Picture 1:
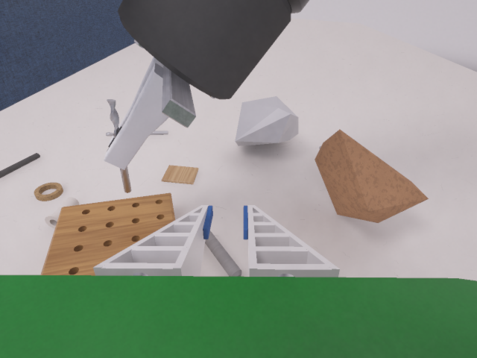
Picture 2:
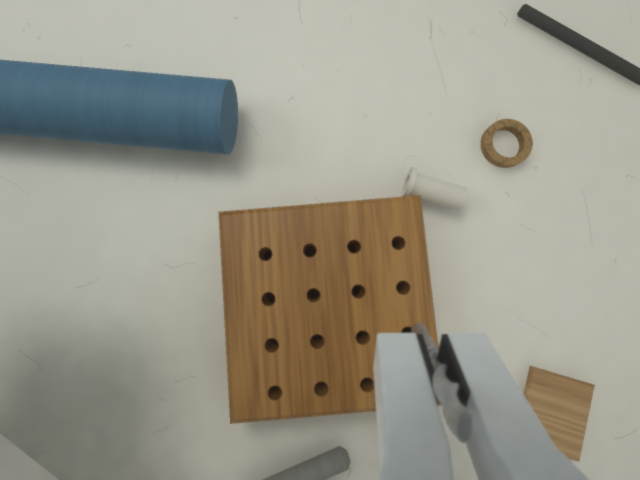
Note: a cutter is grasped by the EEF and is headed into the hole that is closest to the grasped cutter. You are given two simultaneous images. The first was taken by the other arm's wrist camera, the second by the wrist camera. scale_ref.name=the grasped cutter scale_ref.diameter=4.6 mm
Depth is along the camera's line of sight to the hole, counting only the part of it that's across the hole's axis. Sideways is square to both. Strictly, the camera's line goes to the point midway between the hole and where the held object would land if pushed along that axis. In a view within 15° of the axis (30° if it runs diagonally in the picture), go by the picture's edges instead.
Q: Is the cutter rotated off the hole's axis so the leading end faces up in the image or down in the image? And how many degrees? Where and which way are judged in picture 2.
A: 8° up
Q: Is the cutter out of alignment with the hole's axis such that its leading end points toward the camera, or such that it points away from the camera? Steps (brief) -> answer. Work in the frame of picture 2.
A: Leading end at (418, 330)
50 mm back along its center line: (444, 384)
If it were straight, that would be at (487, 368)
The difference has a component of 28.9 px toward the camera
At about 5.36 px/mm, that's 28.9 / 5.36 = 5.4 mm
Its back end leans asin(5.4 / 50) = 6° that way, so its leading end points away from the camera
Answer: Away
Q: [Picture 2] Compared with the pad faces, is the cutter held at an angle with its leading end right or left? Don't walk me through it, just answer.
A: Right
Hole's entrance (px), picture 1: (135, 205)
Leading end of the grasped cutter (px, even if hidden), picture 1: (128, 190)
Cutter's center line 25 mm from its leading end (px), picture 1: (122, 163)
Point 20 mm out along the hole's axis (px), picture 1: (130, 182)
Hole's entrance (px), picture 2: (408, 333)
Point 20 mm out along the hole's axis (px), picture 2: (424, 344)
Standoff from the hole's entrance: 12.7 mm
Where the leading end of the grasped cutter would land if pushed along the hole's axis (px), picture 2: (409, 324)
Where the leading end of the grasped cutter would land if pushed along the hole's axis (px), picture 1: (131, 205)
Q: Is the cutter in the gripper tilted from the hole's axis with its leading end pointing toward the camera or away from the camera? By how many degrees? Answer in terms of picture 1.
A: 10° away
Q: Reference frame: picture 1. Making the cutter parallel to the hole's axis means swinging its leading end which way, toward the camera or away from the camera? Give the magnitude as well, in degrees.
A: 10° toward
